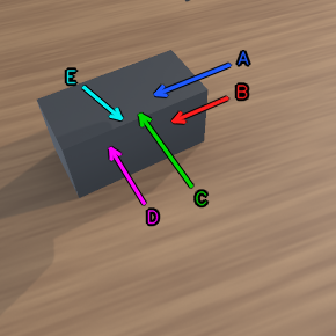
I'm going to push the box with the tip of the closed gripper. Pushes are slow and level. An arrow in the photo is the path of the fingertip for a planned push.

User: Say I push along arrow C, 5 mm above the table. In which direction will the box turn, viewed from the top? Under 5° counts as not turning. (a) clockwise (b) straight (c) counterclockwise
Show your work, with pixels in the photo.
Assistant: The push goes from [191, 186] to [140, 115].
In the photo, it goes mostly up.
The center of mass is at [126, 122]. Projected to the push's height, it's at [129, 140].
The push's line passes right of the center of mass.
Pushing up, right of the center of mass, turns it counterclockwise.
Answer: c
